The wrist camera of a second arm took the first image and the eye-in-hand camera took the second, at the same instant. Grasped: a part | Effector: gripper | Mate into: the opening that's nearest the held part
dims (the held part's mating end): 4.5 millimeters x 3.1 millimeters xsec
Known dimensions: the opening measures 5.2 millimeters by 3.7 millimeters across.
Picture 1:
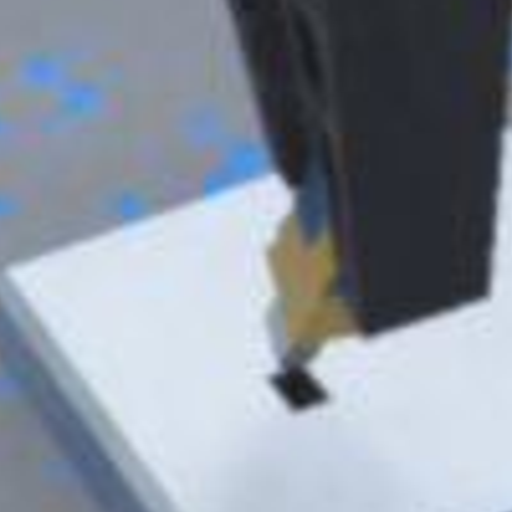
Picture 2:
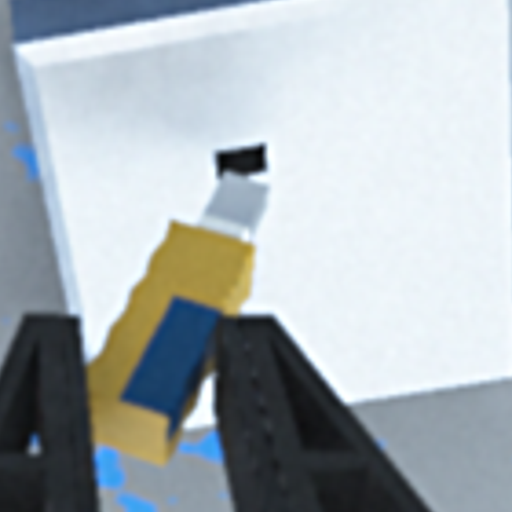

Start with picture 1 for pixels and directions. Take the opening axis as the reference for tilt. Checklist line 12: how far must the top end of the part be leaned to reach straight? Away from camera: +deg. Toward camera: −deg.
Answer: 24.6°
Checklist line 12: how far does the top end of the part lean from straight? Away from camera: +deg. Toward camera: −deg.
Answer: -24.6°
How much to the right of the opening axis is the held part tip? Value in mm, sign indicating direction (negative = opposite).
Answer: -0.9
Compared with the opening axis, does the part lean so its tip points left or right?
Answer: Left
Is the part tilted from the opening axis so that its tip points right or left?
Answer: Left
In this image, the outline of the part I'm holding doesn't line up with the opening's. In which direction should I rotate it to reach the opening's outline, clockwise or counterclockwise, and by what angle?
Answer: Counterclockwise, 10.9°.
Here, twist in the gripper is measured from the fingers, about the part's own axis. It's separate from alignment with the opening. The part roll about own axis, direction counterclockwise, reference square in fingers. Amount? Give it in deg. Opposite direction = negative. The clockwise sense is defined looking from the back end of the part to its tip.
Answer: 1.4
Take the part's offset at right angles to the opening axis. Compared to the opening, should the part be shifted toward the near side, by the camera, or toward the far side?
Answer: Toward the far side, 0.8 mm.
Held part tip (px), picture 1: [287, 341]
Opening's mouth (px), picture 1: [298, 388]
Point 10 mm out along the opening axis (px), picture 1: [297, 296]
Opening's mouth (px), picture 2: [241, 162]
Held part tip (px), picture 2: [246, 189]
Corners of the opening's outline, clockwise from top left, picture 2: [212, 151], [265, 142], [269, 173], [217, 182]
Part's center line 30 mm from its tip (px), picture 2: [127, 415]
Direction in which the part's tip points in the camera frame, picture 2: [0.43, -0.57, 0.70]
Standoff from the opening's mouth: 5.9 mm
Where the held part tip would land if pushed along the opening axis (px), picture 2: [236, 153]
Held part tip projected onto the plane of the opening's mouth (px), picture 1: [288, 395]
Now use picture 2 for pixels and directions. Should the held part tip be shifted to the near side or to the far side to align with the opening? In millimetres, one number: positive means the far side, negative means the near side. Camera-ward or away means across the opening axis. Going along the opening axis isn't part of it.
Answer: 1.2
